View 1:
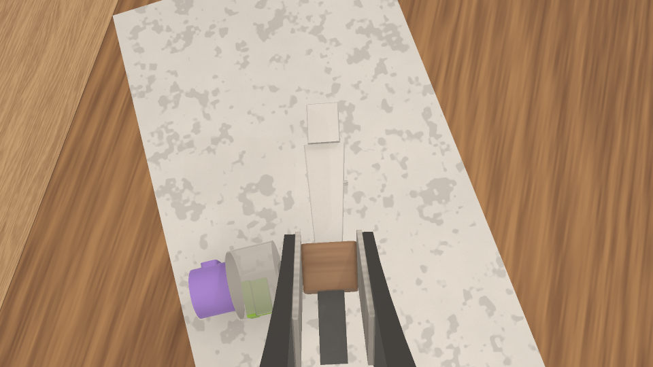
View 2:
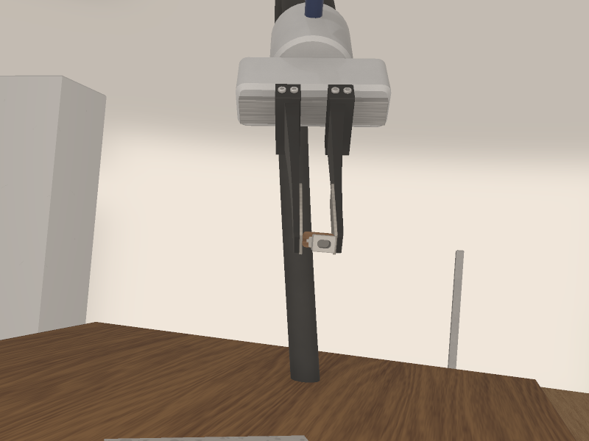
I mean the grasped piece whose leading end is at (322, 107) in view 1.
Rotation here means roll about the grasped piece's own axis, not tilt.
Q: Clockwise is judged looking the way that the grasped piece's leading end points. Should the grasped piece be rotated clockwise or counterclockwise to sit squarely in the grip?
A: Clockwise
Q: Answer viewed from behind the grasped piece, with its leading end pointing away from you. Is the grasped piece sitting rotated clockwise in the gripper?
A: No
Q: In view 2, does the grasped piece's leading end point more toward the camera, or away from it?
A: Toward
